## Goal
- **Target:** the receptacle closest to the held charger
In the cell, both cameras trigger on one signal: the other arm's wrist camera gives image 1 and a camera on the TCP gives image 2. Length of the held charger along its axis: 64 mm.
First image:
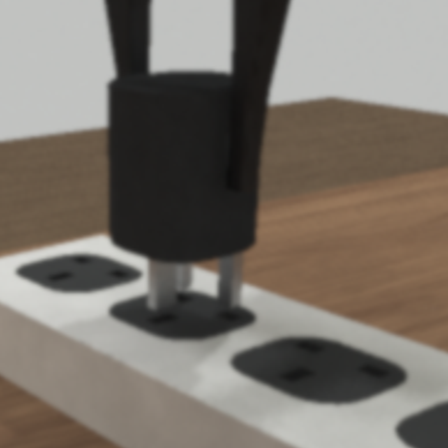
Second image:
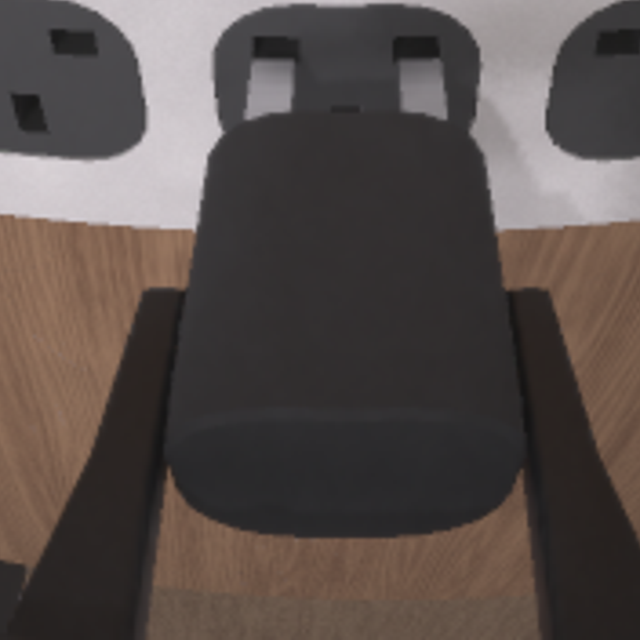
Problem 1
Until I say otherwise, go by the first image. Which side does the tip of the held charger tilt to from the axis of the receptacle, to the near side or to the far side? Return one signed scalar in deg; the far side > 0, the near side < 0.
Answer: 0
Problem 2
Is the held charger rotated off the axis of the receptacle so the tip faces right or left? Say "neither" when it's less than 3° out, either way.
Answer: neither
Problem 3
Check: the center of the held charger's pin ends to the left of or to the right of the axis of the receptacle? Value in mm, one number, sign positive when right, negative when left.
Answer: -0.2
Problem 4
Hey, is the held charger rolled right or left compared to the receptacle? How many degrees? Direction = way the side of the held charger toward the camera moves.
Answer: 0°
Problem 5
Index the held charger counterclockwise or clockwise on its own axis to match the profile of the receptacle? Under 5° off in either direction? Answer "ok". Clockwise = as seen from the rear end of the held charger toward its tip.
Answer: ok
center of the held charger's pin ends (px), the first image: [180, 301]
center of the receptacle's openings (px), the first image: [181, 313]
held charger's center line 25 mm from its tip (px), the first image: [182, 220]
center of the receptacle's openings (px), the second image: [346, 94]
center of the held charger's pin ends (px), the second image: [346, 111]
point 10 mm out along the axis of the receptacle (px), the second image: [346, 138]
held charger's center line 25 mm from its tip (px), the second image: [346, 233]
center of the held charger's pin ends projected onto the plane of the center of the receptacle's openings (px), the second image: [346, 95]
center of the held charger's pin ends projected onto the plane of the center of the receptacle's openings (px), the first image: [180, 313]
